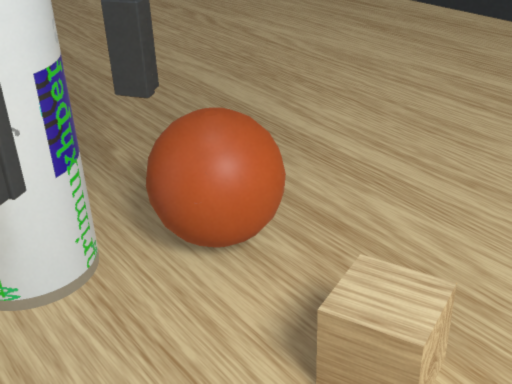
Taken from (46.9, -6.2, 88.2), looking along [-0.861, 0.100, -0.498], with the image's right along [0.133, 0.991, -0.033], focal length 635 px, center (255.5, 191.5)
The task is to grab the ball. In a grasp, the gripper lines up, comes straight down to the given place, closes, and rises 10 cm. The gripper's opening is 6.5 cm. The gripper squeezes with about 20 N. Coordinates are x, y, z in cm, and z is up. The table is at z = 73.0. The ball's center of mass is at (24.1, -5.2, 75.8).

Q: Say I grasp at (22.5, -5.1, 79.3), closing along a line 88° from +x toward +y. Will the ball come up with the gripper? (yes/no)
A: no
